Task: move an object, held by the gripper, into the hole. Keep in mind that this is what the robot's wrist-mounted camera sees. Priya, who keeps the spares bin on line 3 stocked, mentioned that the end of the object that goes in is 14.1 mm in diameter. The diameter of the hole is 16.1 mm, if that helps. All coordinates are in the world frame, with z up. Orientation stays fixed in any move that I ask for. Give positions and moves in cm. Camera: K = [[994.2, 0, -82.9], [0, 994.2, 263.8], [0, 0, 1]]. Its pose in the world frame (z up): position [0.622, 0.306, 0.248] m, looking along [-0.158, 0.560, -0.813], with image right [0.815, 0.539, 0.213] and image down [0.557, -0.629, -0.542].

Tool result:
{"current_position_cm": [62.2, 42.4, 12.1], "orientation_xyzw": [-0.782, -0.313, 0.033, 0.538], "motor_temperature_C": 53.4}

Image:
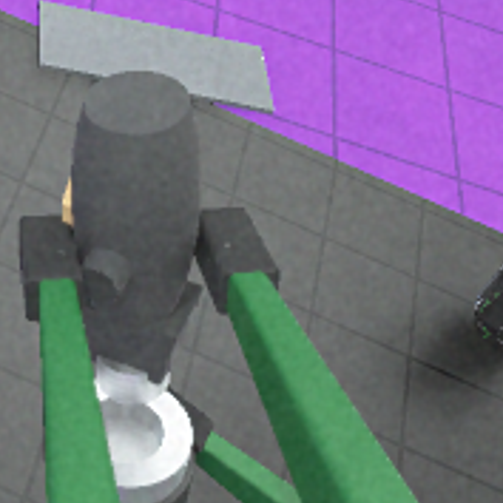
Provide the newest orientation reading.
[-0.782, -0.313, 0.033, 0.538]
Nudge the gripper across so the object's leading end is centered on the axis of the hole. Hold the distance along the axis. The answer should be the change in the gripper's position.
[0.1, -0.5, 0.0]
